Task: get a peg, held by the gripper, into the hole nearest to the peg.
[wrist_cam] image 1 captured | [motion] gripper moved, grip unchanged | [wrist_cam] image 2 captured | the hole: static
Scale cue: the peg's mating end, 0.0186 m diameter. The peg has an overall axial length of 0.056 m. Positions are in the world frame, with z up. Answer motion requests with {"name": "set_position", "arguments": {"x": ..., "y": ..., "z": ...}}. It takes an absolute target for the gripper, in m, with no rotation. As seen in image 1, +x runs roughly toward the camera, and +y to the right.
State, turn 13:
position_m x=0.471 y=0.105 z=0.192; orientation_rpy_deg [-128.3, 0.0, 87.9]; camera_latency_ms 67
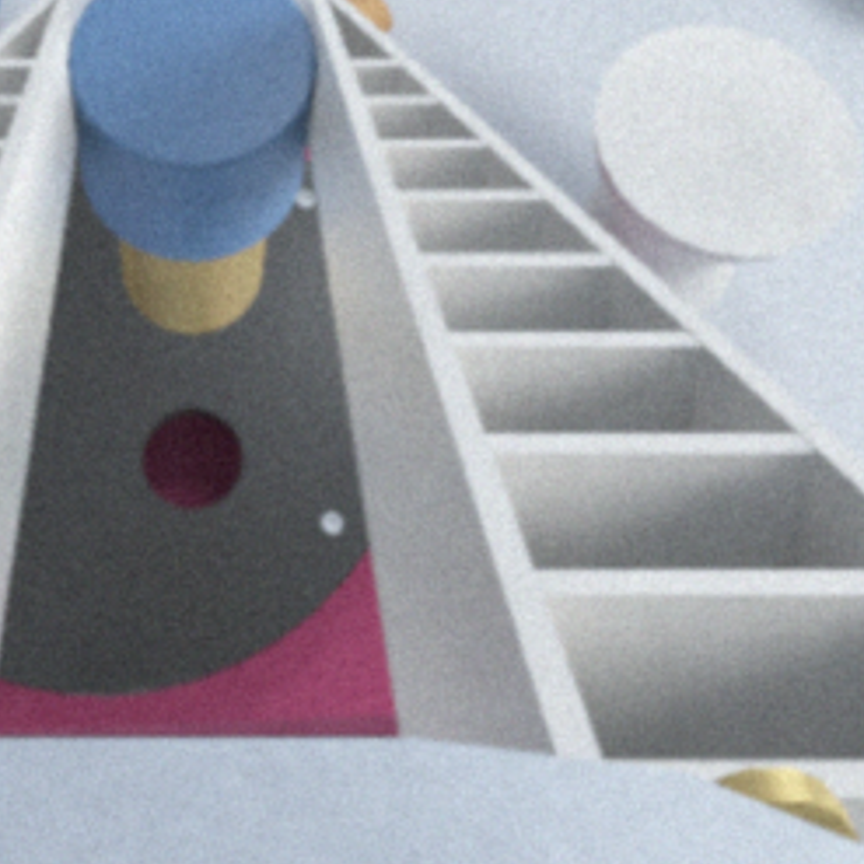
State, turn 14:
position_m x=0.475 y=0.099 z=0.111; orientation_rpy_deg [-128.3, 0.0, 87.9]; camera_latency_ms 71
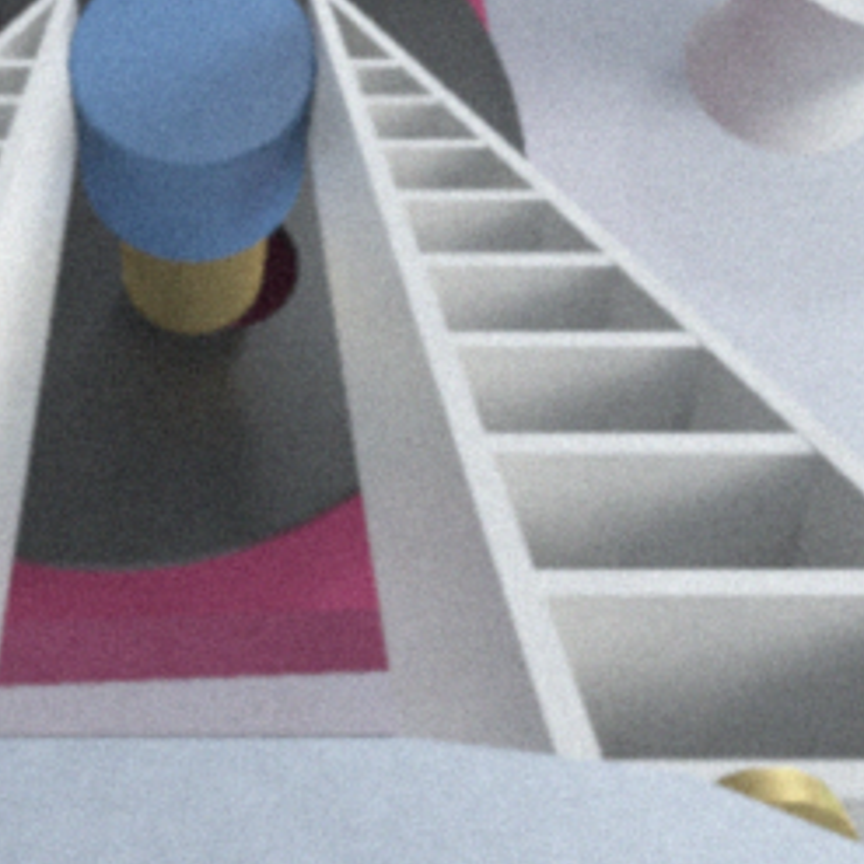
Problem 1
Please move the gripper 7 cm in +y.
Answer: {"name": "set_position", "arguments": {"x": 0.475, "y": 0.169, "z": 0.111}}
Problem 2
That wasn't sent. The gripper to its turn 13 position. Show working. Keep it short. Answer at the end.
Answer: Now at x=0.475 y=0.099 z=0.111
Move by x=-0.004 y=0.006 z=0.081
x: 0.475 - 0.004 = 0.471
y: 0.099 + 0.006 = 0.105
z: 0.111 + 0.081 = 0.192
Answer: {"name": "set_position", "arguments": {"x": 0.471, "y": 0.105, "z": 0.192}}
